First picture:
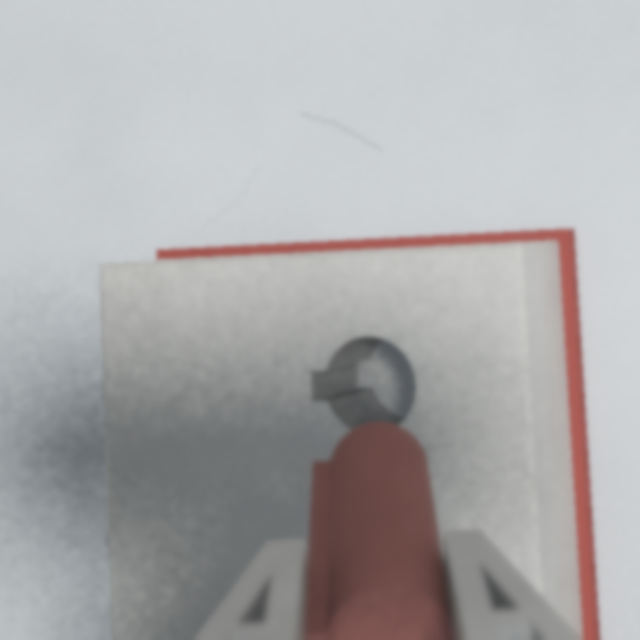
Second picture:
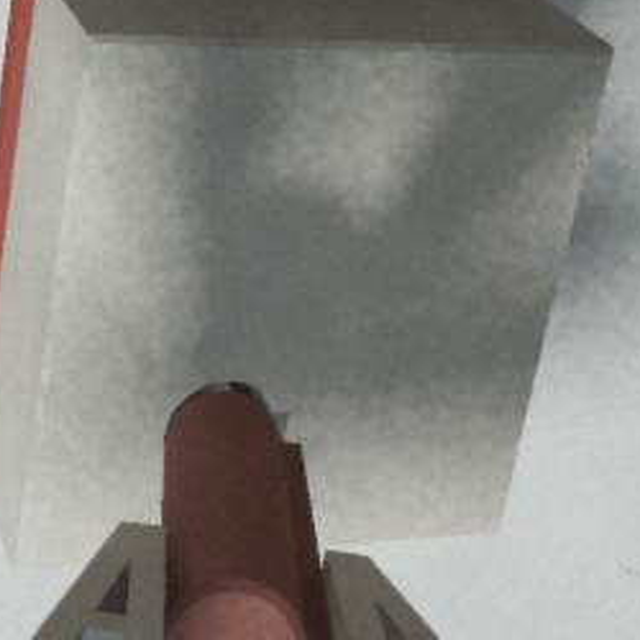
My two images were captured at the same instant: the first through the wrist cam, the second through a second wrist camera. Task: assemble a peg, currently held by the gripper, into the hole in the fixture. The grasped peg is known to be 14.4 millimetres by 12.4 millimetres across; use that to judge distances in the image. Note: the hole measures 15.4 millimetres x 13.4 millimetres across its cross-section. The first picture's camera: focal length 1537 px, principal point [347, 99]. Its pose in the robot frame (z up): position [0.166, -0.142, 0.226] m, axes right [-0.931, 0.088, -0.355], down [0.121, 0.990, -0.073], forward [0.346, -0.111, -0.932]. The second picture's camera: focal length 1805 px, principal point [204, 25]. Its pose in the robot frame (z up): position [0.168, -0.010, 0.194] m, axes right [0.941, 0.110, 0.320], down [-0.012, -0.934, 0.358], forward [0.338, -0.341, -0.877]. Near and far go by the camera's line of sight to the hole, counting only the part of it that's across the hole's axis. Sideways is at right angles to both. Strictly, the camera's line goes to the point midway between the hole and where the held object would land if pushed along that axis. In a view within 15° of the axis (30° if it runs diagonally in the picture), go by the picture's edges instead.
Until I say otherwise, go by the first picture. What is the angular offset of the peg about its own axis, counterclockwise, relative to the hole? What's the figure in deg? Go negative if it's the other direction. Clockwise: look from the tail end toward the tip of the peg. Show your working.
Across its tip, its midline runs from [327, 470] to [429, 464]
Matched to the hole, that would run from [327, 472] to [429, 463]
So it's rolled about 2° clockwise
=> -2

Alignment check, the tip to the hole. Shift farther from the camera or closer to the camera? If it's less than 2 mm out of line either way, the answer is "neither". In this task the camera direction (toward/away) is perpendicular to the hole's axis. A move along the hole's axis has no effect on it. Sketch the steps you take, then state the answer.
The first picture: tip at [378, 467], hole at [369, 385]
The second picture: tip at [222, 444], hole at [218, 430]
Let g be the gap along the axis, d the offset away from the first picture's camera, and s the offset downward in the first picture
s ≈ 10.3 mm
In the first picture it looks 1.8 mm out along the axis: 0.36 g + 0.93 d - 0.06 s = 1.8
In the second picture it looks 1.5 mm out along the axis: 0.63 g + 0.22 d - 0.74 s = 1.5
Solving: g = 15.7 mm, d = -3.5 mm
=> Farther

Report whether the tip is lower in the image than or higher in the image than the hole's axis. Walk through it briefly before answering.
Tip at [378, 467], hole at [369, 385]
Gap along the axis ≈ 15.7 mm
Pushed straight in, it lands at [417, 450]
Its miss has a component of 77.4 px down in the image
Scale that way ≈ 7.5 px/mm
Offset = 77.4 / 7.5 = 10.3 mm
=> Lower

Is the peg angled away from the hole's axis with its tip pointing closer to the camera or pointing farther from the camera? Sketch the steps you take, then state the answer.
Tip at [378, 467]
30 mm back along its center line: [385, 568]
If it were straight, that would be at [284, 509]
The difference has a component of 66.6 px closer to the camera
At about 8.61 px/mm, that's 66.6 / 8.61 = 7.7 mm
Its tail end leans asin(7.7 / 30) = 15° that way, so its tip points farther from the camera
=> Farther

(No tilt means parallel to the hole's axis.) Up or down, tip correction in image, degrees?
Down 18°

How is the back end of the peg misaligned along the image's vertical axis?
Tilted down

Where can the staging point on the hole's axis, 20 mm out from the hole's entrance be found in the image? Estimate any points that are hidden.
[315, 401]

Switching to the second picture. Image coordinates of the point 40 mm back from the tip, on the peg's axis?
[229, 609]

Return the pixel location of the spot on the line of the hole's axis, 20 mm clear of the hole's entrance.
[279, 533]

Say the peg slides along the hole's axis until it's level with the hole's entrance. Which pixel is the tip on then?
[177, 367]

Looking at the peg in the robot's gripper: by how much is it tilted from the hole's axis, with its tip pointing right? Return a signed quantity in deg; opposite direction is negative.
9

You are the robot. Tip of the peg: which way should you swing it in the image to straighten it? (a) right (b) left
b

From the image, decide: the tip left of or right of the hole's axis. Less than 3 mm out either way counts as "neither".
neither
